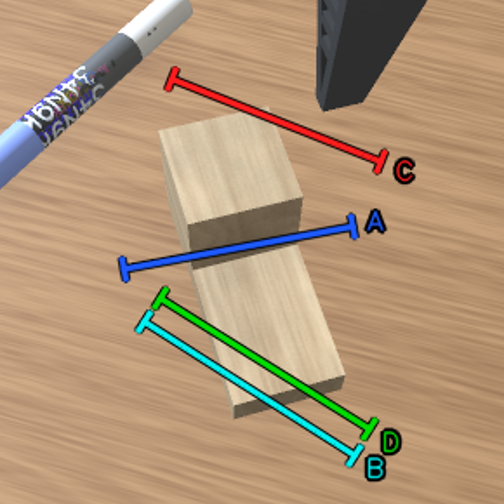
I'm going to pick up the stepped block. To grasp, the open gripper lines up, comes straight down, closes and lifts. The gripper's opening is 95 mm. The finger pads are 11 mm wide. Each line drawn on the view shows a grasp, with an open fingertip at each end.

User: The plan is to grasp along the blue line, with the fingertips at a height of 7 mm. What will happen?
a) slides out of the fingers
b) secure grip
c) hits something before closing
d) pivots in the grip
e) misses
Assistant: b
